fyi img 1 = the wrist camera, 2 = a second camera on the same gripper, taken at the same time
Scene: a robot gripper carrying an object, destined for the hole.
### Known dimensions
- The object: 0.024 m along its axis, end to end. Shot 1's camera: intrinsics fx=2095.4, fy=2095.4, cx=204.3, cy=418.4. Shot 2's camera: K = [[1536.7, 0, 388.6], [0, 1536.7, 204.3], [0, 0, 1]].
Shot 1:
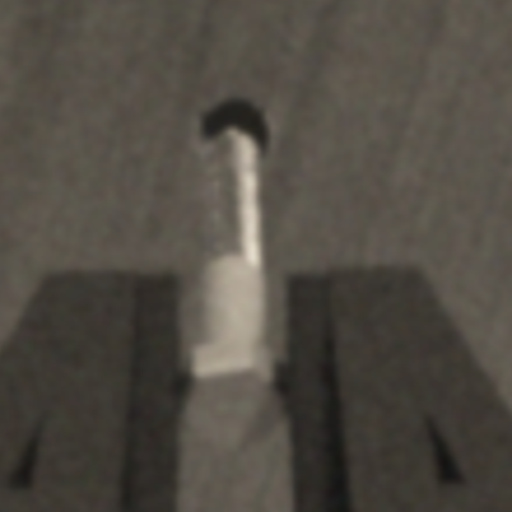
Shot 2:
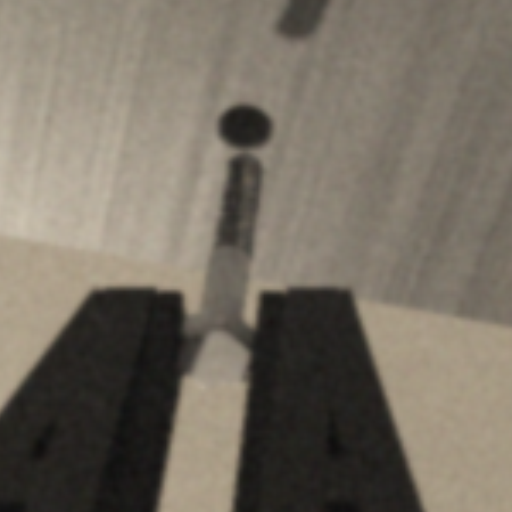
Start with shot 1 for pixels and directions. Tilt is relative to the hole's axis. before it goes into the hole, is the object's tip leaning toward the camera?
yes
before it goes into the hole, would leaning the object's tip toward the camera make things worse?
yes
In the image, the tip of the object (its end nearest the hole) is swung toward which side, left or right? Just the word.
left
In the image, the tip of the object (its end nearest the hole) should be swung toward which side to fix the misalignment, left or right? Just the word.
right
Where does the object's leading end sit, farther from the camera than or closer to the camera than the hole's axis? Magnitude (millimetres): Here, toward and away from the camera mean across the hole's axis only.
closer, 0.5 mm
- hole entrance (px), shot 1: (234, 136)
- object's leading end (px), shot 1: (231, 156)
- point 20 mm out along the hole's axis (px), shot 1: (218, 285)
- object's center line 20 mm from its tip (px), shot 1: (233, 363)
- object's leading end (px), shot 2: (244, 168)
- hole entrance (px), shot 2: (245, 127)
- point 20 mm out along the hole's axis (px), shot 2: (237, 300)
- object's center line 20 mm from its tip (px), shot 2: (219, 324)
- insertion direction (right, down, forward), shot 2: [-0.04, -0.62, 0.78]
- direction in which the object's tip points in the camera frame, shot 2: [0.00, -0.52, 0.85]
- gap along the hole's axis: 4.5 mm
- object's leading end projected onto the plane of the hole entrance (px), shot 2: (246, 133)
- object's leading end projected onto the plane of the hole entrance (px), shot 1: (234, 127)
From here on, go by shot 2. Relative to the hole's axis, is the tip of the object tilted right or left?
right
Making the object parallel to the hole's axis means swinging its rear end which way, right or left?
right
